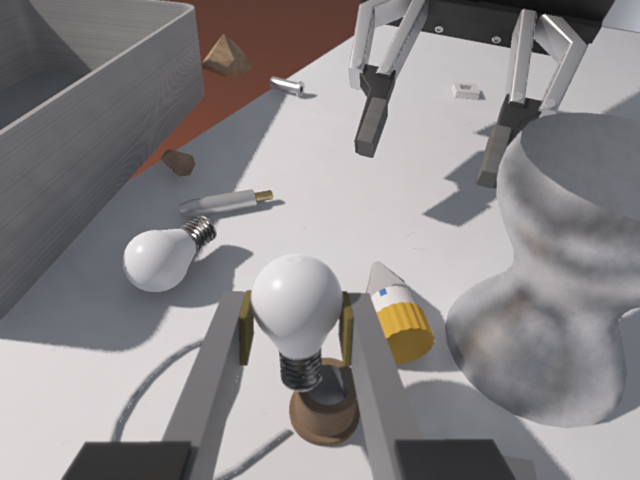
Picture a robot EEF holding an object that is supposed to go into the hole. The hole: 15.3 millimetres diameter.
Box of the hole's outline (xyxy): [305, 364, 350, 404]
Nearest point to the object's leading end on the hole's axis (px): (328, 375)
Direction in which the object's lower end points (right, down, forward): [0.02, 0.90, 0.44]
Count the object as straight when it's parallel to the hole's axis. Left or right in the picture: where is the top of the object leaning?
Left
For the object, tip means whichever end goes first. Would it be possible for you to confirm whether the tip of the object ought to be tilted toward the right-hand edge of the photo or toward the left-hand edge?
It ought to be tilted toward the left-hand edge.
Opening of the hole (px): (327, 383)
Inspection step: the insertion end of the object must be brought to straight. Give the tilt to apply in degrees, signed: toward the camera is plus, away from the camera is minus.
-14°
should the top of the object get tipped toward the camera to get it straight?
yes
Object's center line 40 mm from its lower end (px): (295, 272)
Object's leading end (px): (301, 377)
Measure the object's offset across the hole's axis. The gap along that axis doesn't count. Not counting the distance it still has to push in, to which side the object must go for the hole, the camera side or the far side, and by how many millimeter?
To the far side, 1.4 mm.
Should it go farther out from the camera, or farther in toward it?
Farther out from the camera, 1.4 mm.
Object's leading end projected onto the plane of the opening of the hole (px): (301, 385)
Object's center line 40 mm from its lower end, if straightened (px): (305, 294)
